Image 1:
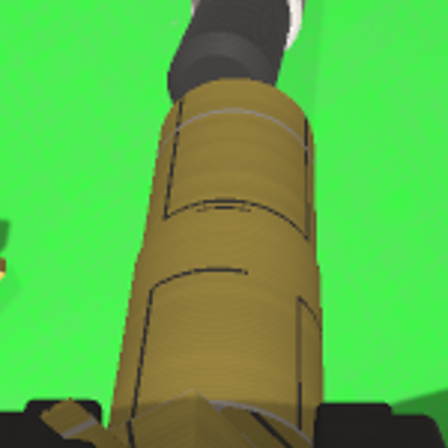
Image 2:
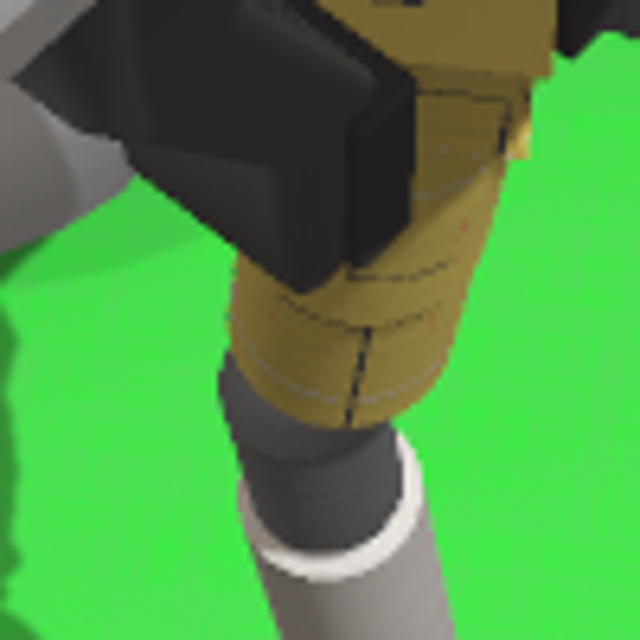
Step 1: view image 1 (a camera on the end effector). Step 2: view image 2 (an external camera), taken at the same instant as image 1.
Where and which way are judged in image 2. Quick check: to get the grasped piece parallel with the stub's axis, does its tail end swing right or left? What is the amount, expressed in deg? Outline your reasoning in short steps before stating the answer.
Leading end at [341, 322]
50 mm back along its center line: [393, 76]
If it were straight, that would be at [278, 61]
The difference has a component of 106.9 px right
At about 14.39 px/mm, that's 106.9 / 14.39 = 7.4 mm
Its tail end leans asin(7.4 / 50) = 9° that way, so its leading end points left
Answer: 9 degrees left
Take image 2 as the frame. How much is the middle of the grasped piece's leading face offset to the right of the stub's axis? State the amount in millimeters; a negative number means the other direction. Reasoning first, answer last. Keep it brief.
Leading end at [341, 322], stub at [297, 372]
Gap along the axis ≈ 8.8 mm
Pushed straight on, it lands at [351, 362]
Its miss has a component of 54.6 px right
Scale that way ≈ 12.39 px/mm
Offset = 54.6 / 12.39 = 4.4 mm
Answer: 4.4
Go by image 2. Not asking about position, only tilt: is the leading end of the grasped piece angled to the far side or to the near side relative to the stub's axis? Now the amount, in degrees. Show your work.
Leading end at [341, 322]
50 mm back along its center line: [393, 76]
If it were straight, that would be at [278, 61]
The difference has a component of 38.2 px to the near side
At about 12.85 px/mm, that's 38.2 / 12.85 = 3.0 mm
Its tail end leans asin(3.0 / 50) = 3° that way, so its leading end points to the far side
Answer: 3 degrees to the far side
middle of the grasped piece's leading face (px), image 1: [236, 145]
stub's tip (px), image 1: [218, 91]
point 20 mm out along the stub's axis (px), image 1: [192, 164]
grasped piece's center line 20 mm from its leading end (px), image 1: [229, 252]
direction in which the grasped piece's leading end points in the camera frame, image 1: [0.06, -0.68, 0.73]
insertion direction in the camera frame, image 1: [0.14, -0.57, 0.81]
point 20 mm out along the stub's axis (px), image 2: [272, 281]
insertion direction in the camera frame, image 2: [-0.07, 0.42, 0.91]
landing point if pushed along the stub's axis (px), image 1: [245, 114]
